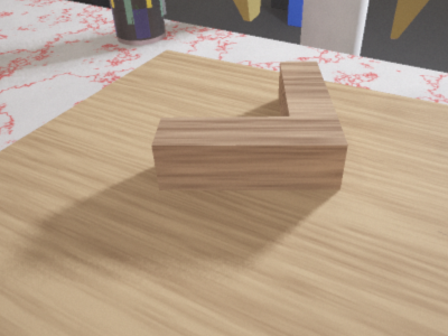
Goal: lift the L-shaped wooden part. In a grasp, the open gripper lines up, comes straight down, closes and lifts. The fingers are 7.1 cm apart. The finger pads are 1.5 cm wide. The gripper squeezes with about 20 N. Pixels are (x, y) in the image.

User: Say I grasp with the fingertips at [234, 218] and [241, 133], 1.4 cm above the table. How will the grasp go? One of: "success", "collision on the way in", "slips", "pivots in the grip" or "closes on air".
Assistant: success
